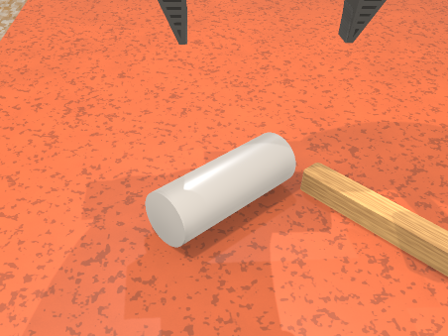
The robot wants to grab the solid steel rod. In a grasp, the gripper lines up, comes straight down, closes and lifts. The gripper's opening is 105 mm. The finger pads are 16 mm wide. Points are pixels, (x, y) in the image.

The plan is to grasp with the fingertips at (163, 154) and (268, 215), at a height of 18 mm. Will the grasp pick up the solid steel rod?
Yes
